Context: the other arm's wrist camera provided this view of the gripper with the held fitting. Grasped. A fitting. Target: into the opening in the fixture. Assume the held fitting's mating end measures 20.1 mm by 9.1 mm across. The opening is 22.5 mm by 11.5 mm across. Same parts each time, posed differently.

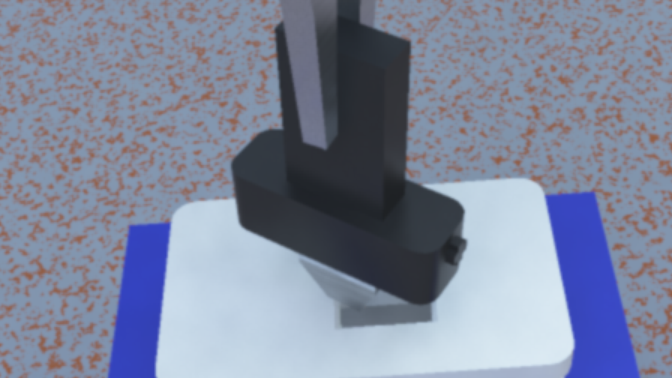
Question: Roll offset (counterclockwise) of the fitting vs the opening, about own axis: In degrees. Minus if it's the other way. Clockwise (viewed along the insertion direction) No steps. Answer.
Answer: -33
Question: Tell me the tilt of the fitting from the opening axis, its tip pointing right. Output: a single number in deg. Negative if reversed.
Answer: -4
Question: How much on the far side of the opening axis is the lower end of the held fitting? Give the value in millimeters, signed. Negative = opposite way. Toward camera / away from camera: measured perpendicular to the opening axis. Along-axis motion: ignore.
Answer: 0.0
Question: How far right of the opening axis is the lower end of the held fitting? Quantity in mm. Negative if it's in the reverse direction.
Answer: -8.6
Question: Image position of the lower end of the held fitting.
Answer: (348, 298)
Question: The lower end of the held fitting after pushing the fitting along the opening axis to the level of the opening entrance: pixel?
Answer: (349, 307)
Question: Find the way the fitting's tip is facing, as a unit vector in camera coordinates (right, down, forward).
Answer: [-0.01, 0.62, 0.78]
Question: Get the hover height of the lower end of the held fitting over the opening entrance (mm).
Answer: 3.3

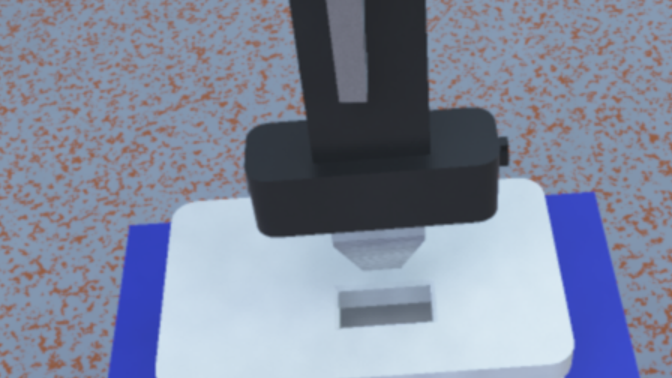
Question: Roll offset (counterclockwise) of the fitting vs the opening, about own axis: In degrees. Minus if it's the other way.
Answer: 0
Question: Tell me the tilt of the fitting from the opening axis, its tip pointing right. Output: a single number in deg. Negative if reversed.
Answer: 0
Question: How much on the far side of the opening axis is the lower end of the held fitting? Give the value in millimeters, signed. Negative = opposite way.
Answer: -0.8
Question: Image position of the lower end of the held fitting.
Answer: (381, 263)
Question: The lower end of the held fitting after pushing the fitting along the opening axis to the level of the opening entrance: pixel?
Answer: (385, 306)
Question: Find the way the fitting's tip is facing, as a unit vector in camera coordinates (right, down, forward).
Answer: [0.06, 0.61, 0.79]
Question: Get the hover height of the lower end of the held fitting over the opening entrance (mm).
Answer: 15.3

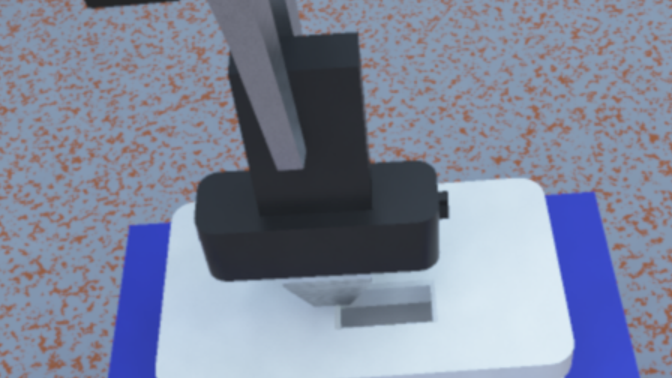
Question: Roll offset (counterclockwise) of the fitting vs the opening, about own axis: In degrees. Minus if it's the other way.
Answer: -1
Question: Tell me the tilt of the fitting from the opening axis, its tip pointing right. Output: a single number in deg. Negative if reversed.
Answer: 0
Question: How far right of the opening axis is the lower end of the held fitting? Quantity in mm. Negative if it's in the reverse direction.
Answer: -12.4
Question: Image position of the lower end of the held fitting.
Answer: (332, 299)
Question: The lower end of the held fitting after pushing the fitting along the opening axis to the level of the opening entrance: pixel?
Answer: (333, 307)
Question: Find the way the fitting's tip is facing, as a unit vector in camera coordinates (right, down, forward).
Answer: [0.06, 0.57, 0.82]
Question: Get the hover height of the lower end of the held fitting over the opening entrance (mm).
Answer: 3.2

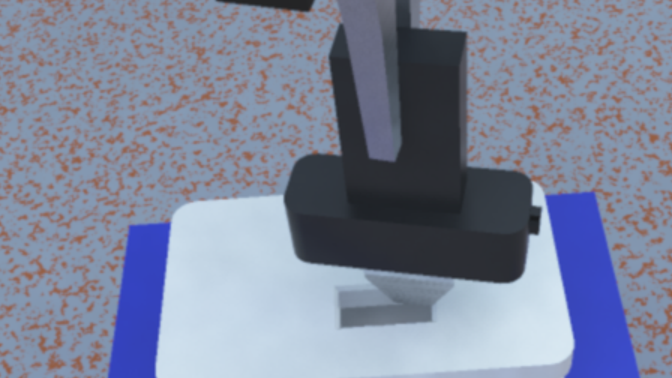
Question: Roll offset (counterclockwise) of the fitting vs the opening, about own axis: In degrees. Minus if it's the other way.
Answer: -14
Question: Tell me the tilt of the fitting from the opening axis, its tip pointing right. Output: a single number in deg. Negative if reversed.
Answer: 1
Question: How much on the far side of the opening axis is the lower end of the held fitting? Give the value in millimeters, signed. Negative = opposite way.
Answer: -2.5
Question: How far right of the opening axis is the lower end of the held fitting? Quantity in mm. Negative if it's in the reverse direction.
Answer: 7.0
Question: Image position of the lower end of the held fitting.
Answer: (414, 297)
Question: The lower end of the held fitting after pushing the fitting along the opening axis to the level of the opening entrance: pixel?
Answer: (414, 310)
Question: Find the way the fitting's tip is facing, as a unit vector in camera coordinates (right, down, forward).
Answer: [0.07, 0.58, 0.81]
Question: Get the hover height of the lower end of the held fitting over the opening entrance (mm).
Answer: 4.4

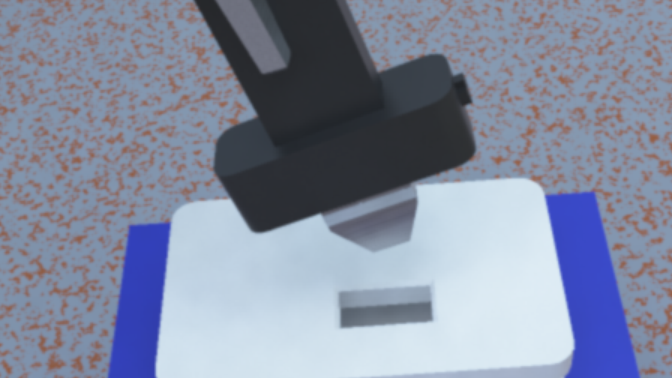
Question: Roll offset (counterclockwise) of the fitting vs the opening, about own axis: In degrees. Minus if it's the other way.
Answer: 2
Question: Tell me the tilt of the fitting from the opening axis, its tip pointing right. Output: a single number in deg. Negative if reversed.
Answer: 17
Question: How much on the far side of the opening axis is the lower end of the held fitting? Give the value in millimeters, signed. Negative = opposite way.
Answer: -0.2
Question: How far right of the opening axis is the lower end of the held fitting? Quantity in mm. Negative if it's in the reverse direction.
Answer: 2.6
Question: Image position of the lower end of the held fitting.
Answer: (391, 241)
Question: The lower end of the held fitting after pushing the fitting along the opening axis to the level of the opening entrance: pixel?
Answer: (395, 303)
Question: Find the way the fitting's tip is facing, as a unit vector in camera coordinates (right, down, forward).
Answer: [0.36, 0.64, 0.68]
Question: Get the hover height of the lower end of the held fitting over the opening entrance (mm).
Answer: 21.7
